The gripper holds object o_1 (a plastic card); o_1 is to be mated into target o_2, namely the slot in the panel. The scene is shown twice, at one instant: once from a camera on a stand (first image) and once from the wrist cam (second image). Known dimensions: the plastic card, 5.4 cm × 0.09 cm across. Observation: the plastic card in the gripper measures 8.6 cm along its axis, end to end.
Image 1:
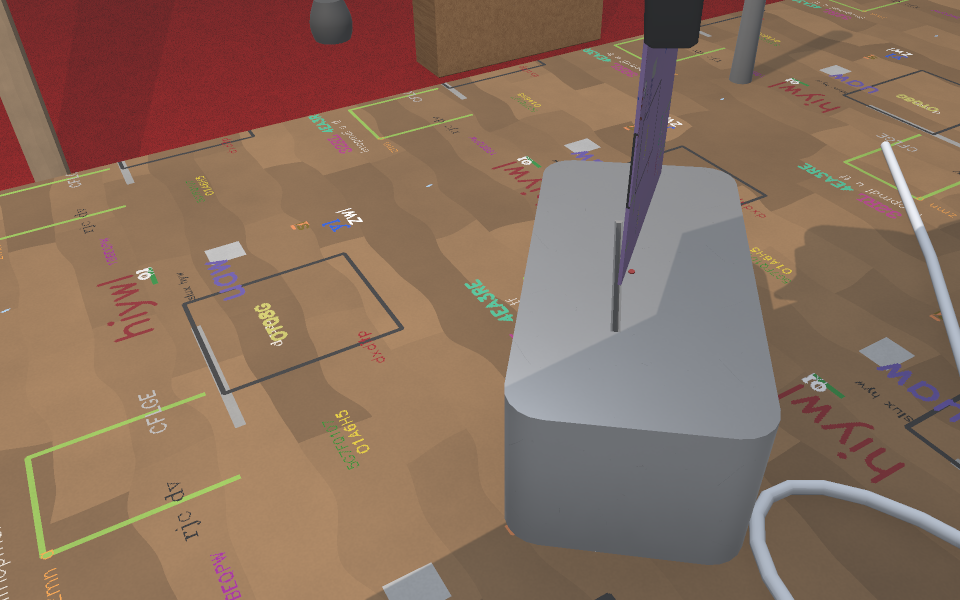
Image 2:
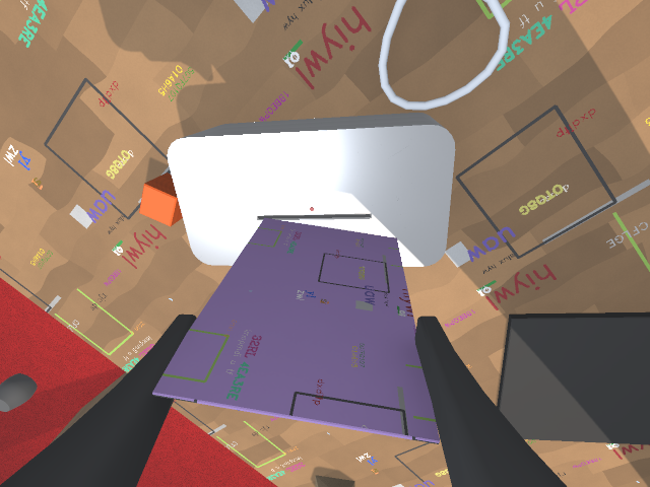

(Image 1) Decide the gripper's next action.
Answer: Swing the plastic card's rear end 2 degrees away from the camera, pivoting on its tip. Twist it 11 degrees counterclockwise, as seen from its rear end. Move the plastic card 5 mm left and 11 mm away from the camera. Then slide it straight in.
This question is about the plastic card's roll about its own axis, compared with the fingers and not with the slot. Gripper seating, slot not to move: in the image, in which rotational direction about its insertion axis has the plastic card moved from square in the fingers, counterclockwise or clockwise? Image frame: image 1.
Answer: Clockwise
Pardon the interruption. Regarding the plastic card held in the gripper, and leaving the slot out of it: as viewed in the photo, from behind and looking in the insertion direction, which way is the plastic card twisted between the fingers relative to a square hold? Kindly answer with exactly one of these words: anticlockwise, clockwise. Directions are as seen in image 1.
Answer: clockwise
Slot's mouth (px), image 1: (617, 271)
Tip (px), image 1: (641, 224)
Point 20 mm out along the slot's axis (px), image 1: (623, 213)
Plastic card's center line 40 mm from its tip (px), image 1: (658, 81)
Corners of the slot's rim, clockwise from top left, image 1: (616, 222), (621, 222), (618, 328), (612, 328)
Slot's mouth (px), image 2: (312, 217)
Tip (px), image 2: (330, 228)
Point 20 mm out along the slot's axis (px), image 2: (304, 234)
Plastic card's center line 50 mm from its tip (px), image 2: (315, 301)
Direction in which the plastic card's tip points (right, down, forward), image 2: [0.10, -0.44, 0.89]
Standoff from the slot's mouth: 24 mm
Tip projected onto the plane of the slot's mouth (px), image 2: (336, 207)
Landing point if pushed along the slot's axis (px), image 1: (632, 296)
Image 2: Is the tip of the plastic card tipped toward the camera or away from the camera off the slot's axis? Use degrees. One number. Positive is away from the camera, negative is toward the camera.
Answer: 1
